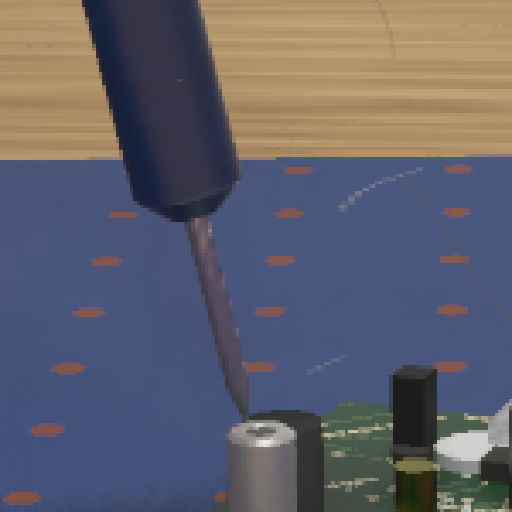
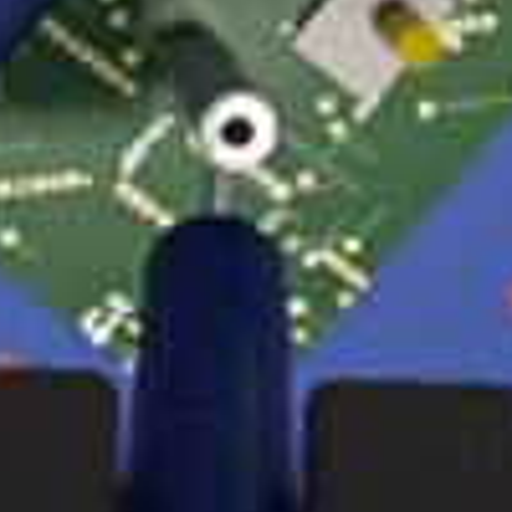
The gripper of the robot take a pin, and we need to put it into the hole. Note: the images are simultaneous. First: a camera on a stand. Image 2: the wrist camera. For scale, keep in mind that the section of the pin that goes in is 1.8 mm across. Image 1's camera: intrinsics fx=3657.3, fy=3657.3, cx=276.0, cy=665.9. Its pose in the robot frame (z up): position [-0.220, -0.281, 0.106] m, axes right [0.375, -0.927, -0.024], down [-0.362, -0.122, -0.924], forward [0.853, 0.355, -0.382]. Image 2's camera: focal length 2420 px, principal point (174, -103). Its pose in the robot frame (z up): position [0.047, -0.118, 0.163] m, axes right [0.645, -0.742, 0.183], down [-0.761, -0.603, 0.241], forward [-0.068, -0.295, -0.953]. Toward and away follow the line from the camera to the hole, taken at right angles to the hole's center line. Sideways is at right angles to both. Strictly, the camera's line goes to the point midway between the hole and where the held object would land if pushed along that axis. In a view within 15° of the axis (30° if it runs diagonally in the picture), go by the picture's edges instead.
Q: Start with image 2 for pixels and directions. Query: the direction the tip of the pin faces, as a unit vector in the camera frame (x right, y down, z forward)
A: [0.03, -0.24, 0.97]
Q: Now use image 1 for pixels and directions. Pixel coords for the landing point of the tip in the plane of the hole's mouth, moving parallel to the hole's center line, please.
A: (247, 439)
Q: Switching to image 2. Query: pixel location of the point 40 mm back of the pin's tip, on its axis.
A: (210, 443)
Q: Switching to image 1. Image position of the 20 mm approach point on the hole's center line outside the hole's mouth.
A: (254, 177)
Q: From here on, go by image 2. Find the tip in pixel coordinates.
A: (219, 163)
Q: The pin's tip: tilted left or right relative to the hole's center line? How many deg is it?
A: Right, 10 degrees
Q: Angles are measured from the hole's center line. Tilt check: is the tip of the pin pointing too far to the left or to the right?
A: right
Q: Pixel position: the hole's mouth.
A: (238, 132)
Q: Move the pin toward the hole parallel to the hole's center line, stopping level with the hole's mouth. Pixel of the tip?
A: (214, 156)
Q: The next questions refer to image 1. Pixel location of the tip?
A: (247, 421)
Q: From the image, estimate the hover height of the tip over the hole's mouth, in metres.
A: 0.0014 m
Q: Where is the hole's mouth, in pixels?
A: (261, 430)
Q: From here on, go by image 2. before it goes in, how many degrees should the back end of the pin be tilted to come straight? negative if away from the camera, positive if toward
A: -6°
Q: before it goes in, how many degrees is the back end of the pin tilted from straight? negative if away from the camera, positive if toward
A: +6°
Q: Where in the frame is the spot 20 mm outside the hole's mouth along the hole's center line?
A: (310, 247)
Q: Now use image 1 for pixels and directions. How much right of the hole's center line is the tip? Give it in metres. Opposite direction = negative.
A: -0.0010
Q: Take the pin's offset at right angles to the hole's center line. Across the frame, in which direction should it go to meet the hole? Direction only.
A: right
